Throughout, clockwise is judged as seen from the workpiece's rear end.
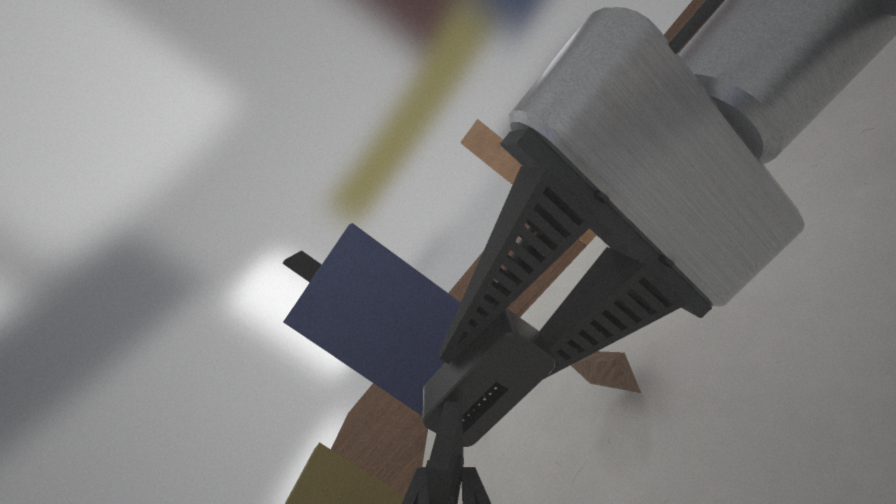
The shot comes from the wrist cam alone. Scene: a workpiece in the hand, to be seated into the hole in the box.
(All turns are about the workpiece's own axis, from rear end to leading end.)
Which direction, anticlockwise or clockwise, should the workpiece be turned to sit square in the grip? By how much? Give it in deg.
Clockwise, 2 degrees

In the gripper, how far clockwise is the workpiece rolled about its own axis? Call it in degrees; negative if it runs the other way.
-2

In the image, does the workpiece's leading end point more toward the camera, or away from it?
Away
